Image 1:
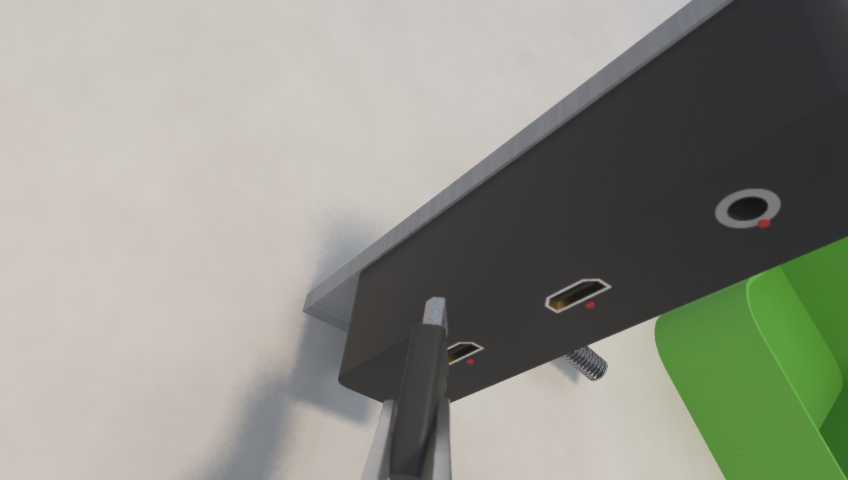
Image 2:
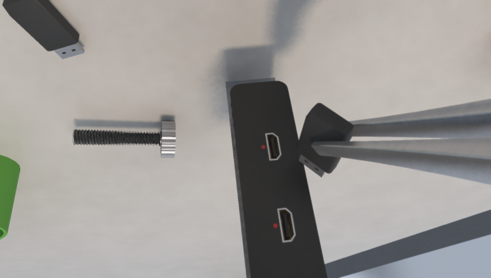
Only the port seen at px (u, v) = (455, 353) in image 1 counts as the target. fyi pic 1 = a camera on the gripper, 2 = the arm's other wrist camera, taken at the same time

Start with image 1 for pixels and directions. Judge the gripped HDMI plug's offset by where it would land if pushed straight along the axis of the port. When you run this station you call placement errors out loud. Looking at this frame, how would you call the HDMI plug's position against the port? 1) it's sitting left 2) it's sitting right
1
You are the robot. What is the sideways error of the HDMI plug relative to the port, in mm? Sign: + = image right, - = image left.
-5.5 mm
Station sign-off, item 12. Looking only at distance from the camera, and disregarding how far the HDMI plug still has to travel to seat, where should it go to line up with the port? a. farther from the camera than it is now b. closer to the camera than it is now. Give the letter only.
a
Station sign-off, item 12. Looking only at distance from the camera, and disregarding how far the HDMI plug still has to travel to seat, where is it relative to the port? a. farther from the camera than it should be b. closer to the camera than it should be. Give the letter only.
b
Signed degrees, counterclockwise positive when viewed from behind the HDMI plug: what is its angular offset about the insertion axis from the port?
+42
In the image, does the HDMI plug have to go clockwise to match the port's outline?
Yes.
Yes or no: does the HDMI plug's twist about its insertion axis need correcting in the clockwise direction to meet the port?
Yes
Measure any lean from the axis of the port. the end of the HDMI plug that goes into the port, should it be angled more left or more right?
left
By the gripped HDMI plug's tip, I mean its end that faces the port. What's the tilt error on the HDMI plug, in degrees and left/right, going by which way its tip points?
2° right
